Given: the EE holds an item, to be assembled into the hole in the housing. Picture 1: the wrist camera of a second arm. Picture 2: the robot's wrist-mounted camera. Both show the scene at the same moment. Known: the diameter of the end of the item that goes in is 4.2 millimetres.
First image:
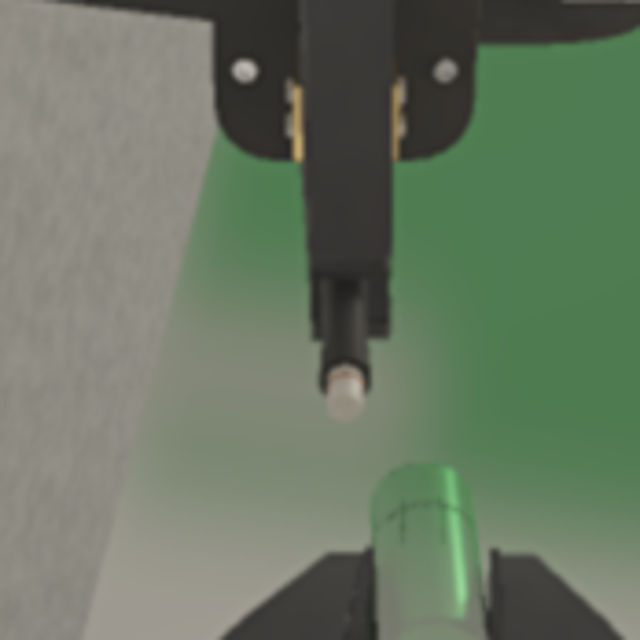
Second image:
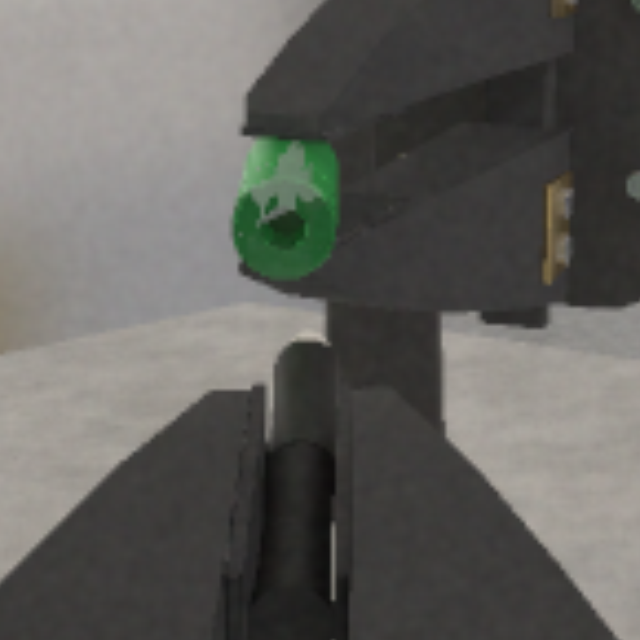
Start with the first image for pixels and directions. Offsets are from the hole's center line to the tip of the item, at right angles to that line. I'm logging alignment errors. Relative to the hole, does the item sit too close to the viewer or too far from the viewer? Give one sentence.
It sits too close to the viewer.
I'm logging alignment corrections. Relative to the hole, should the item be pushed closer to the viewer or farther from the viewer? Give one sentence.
It should be pushed farther from the viewer.
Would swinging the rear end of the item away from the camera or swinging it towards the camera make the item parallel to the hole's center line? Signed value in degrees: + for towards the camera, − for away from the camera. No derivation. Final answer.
0
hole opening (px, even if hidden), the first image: [421, 502]
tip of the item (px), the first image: [345, 408]
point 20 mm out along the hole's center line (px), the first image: [412, 396]
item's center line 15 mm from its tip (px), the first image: [344, 338]
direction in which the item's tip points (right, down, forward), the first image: [0.10, 0.37, -0.92]
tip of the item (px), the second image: [309, 350]
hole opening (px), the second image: [283, 228]
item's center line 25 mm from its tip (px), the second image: [301, 456]
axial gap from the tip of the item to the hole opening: 13.4 mm
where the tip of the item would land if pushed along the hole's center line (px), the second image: [312, 304]
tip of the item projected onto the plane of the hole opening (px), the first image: [345, 481]
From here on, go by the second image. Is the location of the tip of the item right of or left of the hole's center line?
right
